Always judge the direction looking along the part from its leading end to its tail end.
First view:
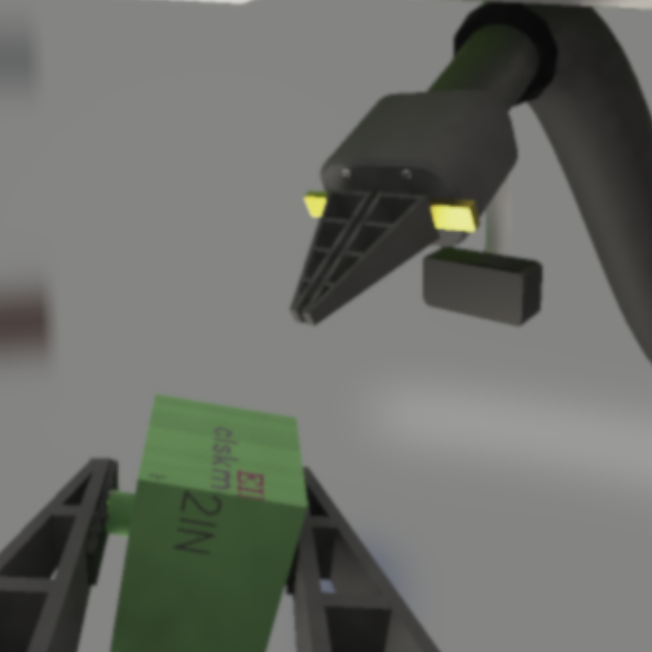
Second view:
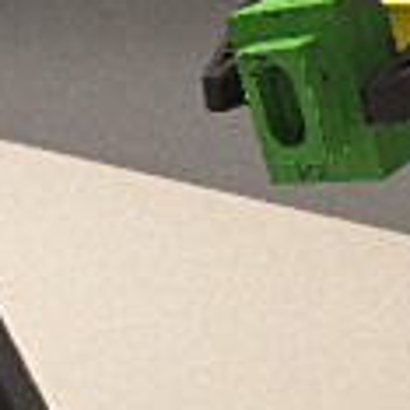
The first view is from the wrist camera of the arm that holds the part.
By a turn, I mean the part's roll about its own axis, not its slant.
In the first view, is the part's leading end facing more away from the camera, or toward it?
Away

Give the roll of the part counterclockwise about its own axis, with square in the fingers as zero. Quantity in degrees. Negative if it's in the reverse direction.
+9
